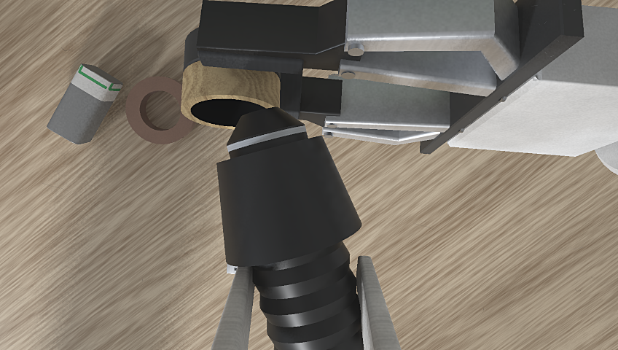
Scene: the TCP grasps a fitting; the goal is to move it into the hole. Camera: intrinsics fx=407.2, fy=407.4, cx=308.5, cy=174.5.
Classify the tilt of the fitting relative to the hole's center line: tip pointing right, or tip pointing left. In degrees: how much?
17° left
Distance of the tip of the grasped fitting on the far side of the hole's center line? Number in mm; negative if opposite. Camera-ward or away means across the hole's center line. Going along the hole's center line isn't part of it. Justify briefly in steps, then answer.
Tip at [259, 112], hole at [231, 114]
Gap along the axis ≈ 7.2 mm
Pushed straight in, it lands at [260, 91]
Its miss has a component of 24.5 px closer to the camera
Scale that way ≈ 1.09 px/mm
Offset = 24.5 / 1.09 = 22.5 mm
So: -22.5
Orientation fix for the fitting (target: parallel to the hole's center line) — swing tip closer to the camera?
No
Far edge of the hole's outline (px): [231, 126]
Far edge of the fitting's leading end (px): [257, 114]
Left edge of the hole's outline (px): [190, 111]
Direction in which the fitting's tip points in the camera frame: [-0.25, -0.96, -0.07]
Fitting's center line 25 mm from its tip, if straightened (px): [258, 189]
